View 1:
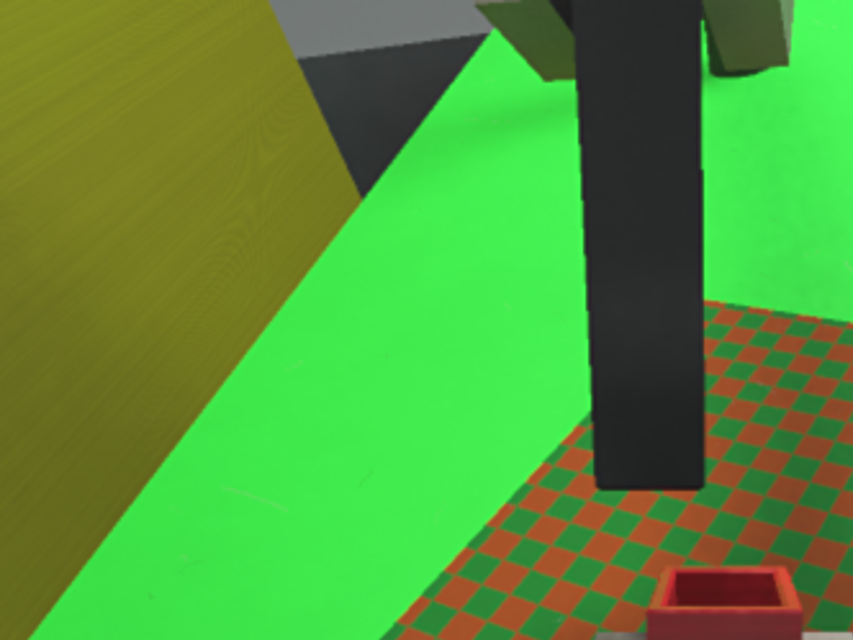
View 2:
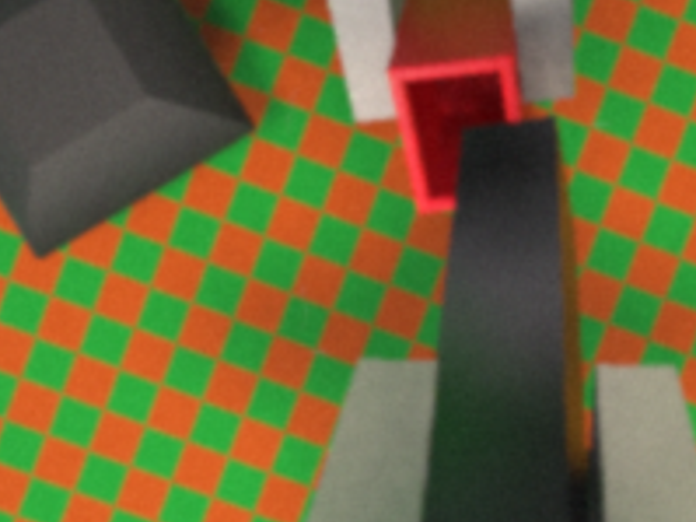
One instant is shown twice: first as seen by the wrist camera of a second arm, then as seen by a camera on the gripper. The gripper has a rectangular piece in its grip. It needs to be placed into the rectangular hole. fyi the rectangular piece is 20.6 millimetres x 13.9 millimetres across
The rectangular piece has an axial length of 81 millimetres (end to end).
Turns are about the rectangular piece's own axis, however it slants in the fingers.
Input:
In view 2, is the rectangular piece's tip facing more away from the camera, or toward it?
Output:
away
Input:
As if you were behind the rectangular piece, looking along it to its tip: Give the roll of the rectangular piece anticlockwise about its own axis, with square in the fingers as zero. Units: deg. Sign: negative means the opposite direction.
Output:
11
